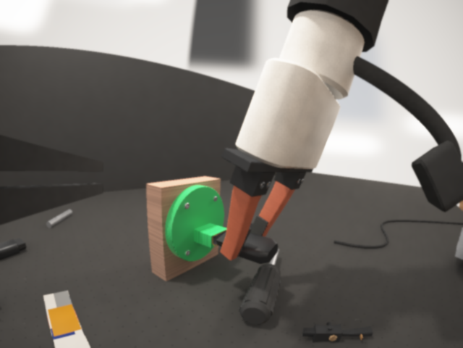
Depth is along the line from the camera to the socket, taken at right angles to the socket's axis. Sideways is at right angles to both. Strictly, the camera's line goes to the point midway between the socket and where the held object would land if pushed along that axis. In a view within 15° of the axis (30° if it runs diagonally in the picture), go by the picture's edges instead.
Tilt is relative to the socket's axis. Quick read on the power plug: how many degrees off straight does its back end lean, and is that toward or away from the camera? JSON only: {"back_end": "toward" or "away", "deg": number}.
{"back_end": "toward", "deg": 4.1}

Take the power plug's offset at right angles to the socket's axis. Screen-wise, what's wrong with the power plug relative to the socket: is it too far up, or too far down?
It's too far up on the screen.

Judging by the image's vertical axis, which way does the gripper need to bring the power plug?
Down

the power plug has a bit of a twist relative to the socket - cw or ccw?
ccw

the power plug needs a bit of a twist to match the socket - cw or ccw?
cw

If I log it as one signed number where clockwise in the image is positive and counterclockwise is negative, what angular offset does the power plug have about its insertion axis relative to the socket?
-15.7°

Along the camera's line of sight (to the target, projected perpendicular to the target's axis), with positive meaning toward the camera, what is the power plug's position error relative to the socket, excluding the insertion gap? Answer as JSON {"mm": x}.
{"mm": 6.1}
